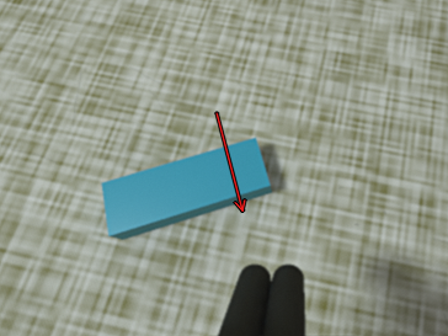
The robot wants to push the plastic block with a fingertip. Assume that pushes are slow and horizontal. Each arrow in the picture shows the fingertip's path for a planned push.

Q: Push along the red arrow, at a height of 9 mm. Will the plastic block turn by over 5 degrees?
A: Yes.
